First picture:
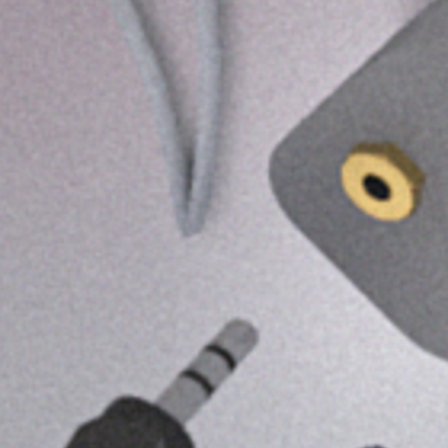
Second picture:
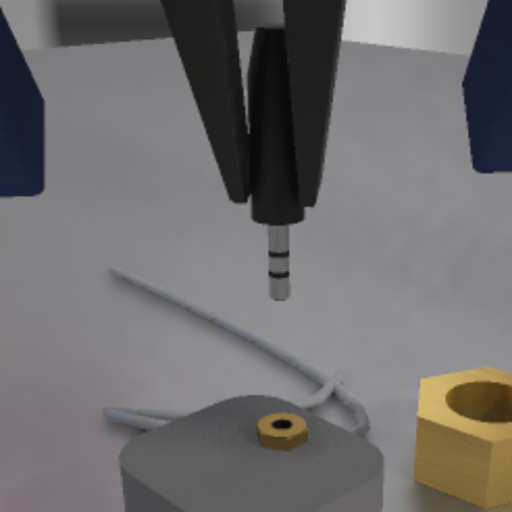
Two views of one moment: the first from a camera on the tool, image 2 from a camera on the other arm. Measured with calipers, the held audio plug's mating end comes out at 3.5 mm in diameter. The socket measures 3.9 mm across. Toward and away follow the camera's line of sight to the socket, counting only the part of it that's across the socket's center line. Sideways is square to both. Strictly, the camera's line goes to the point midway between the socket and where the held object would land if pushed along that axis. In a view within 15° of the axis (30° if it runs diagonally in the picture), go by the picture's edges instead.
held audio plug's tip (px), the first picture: (246, 328)
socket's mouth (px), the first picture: (376, 187)
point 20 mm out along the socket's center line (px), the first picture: (274, 300)
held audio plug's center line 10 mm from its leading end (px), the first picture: (181, 400)
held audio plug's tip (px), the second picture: (279, 298)
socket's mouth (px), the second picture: (281, 424)
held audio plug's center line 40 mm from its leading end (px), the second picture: (275, 46)
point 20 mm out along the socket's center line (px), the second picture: (279, 323)
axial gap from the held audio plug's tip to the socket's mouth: 24.5 mm
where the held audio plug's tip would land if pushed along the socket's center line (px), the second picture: (282, 424)
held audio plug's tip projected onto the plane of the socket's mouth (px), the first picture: (376, 187)

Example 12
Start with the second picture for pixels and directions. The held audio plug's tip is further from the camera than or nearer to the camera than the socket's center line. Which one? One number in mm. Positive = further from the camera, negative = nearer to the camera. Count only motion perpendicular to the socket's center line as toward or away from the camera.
0.1
